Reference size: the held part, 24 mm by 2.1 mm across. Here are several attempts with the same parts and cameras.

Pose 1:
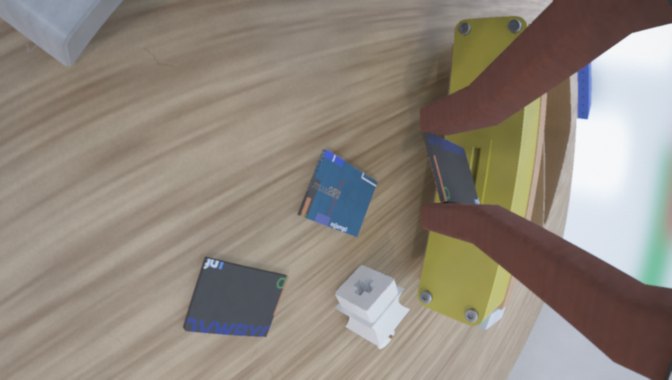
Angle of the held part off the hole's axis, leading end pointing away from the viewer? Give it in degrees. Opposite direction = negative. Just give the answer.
0
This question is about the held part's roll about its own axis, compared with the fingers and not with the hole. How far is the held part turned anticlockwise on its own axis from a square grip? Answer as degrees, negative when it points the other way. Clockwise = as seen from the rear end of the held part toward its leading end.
18
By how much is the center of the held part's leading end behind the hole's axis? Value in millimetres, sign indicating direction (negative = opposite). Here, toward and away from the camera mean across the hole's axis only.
0.1
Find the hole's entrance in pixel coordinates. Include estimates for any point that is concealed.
(472, 177)
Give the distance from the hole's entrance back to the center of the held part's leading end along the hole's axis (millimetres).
2.7

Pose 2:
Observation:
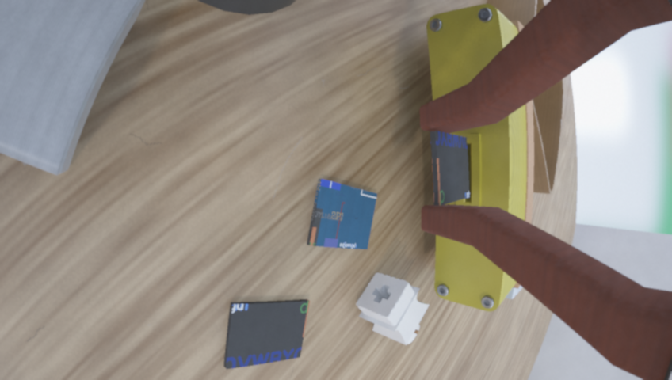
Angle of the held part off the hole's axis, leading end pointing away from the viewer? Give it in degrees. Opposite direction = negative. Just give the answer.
7
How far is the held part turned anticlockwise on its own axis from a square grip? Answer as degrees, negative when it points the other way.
1
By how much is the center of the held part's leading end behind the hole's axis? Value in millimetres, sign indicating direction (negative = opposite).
-2.0
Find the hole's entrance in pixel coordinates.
(467, 173)
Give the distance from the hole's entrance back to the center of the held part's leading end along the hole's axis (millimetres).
4.2

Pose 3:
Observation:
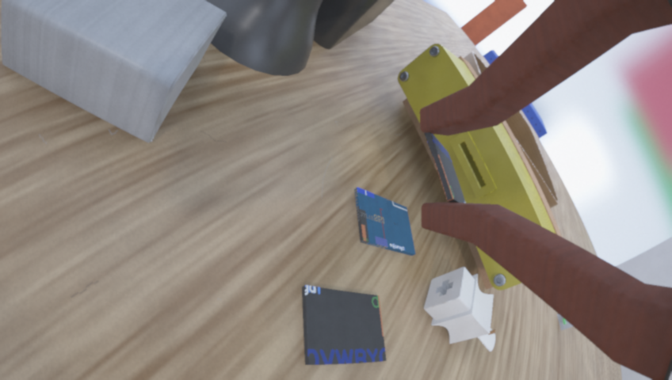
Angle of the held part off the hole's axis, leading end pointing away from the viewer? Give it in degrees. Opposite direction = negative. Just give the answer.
13
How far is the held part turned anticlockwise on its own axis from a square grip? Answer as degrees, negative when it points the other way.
20
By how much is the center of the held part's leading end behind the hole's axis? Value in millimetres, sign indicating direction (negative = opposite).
-5.2
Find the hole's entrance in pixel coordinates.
(472, 164)
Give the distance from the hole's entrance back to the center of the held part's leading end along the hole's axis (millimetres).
29.0
